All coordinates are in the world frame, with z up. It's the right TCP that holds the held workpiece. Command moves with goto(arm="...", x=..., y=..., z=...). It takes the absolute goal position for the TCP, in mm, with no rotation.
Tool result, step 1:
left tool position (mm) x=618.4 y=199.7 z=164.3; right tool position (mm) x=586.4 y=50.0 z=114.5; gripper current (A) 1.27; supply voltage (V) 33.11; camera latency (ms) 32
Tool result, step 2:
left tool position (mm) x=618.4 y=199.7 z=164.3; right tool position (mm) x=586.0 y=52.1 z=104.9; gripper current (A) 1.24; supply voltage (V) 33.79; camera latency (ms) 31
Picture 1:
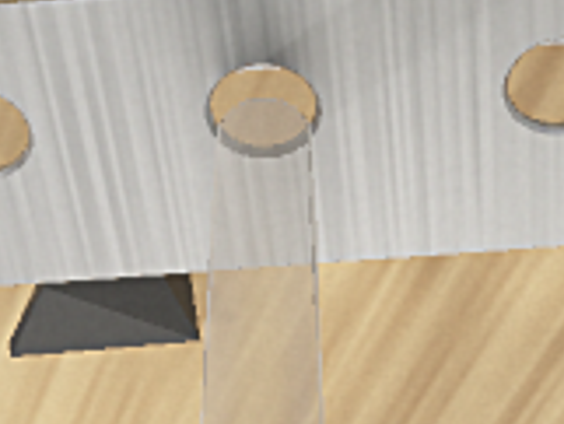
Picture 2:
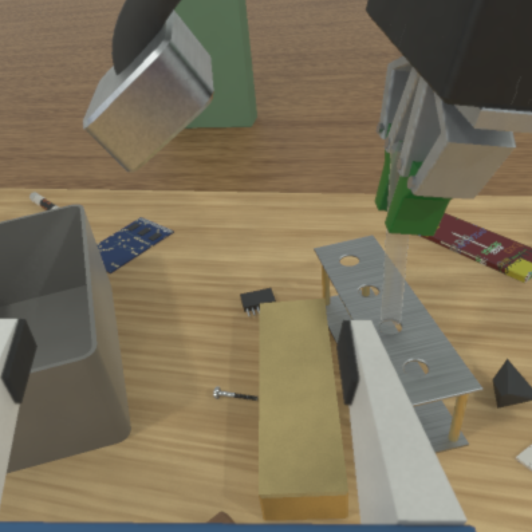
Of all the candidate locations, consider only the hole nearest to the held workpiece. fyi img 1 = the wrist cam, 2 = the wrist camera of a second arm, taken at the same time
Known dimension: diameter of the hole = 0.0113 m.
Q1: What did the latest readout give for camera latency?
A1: 31 ms
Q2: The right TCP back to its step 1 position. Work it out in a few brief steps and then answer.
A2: Now at x=586.0 y=52.1 z=104.9
Move by x=0.4 y=-2.1 z=9.6
x: 586.0 + 0.4 = 586.4
y: 52.1 - 2.1 = 50.0
z: 104.9 + 9.6 = 114.5
So: goto(arm="right", x=586.4, y=50.0, z=114.5)
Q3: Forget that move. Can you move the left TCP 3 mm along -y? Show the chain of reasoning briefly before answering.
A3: Now at x=618.4 y=199.7 z=164.3
Move by x=0.0 y=-3.0 z=0.0
x: 618.4 + 0.0 = 618.4
y: 199.7 - 3.0 = 196.7
z: 164.3 + 0.0 = 164.3
So: goto(arm="left", x=618.4, y=196.7, z=164.3)
